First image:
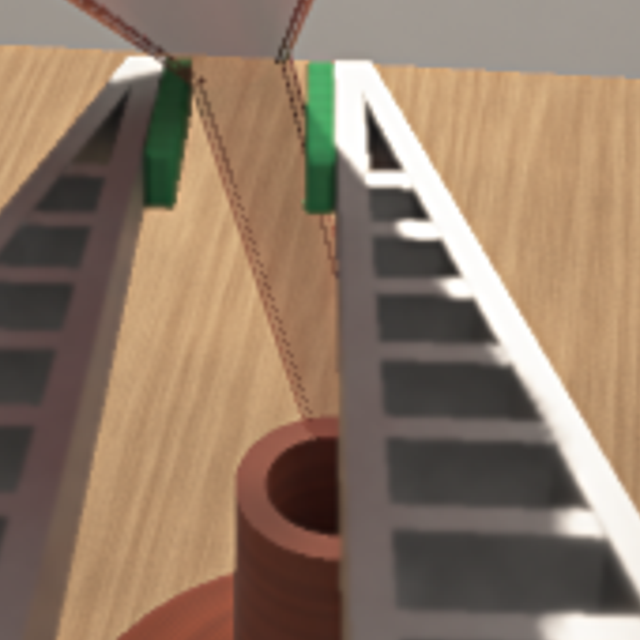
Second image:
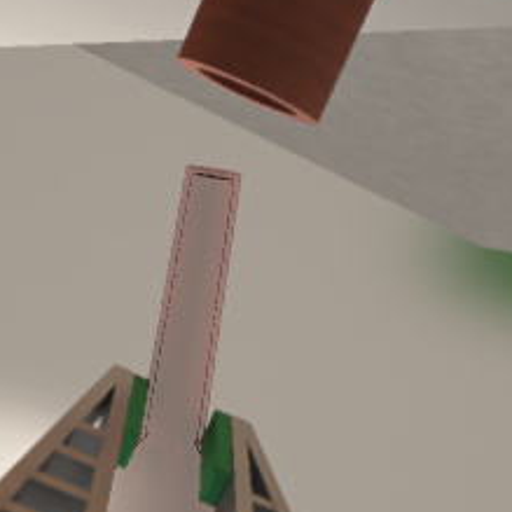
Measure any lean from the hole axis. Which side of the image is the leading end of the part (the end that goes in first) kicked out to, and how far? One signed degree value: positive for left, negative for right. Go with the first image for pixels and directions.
-15.5°

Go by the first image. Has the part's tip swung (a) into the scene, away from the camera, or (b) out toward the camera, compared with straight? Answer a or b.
b

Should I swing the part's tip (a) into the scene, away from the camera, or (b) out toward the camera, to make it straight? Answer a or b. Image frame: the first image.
a

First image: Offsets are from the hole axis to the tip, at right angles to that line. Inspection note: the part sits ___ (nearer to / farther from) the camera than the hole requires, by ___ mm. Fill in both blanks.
Nearer to, 2.1 mm

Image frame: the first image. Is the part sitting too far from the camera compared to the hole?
No

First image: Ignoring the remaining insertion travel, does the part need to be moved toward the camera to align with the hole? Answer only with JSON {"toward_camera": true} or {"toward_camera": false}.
{"toward_camera": false}
